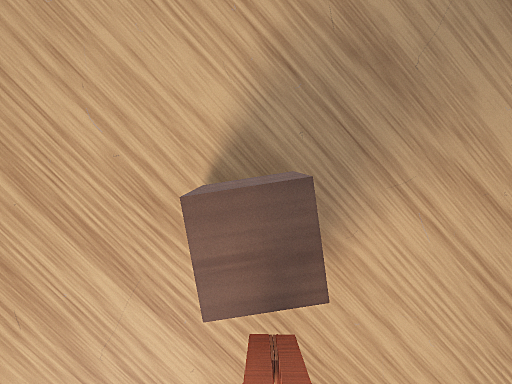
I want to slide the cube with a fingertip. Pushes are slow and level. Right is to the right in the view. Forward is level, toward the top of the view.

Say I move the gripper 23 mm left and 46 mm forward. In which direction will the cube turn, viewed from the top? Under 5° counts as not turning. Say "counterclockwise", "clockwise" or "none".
clockwise

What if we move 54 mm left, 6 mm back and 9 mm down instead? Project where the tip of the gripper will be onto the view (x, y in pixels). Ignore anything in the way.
(160, 346)

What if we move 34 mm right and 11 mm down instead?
(337, 330)

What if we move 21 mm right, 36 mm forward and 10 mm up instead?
(325, 278)

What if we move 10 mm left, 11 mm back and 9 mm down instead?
(249, 354)
